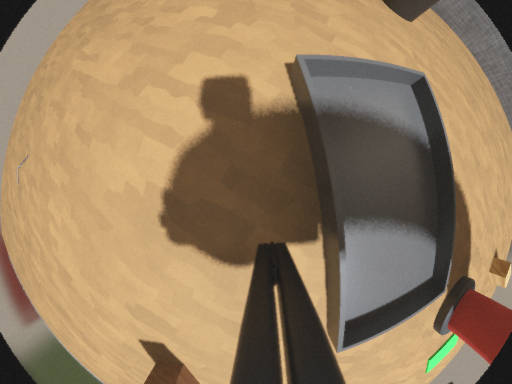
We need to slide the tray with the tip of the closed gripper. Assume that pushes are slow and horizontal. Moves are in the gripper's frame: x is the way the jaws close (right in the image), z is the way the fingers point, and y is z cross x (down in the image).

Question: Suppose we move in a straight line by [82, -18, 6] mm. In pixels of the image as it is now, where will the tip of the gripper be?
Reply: [392, 211]

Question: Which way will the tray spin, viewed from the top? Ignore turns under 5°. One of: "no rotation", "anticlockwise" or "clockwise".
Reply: no rotation

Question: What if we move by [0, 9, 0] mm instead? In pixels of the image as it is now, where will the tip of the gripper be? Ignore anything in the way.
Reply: [271, 264]

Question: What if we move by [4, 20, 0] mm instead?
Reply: [277, 276]
